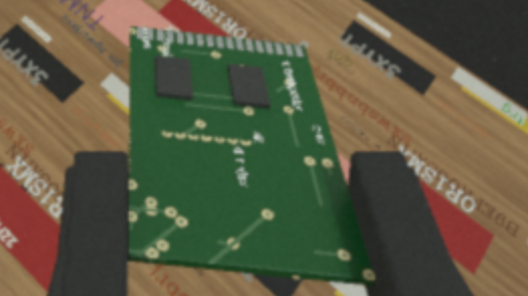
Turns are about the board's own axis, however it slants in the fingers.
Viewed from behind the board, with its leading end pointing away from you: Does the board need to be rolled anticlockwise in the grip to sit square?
Yes

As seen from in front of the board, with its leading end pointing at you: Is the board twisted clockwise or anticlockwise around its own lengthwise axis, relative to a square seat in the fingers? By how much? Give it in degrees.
Anticlockwise, 8 deg

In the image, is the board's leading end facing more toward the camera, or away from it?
Away
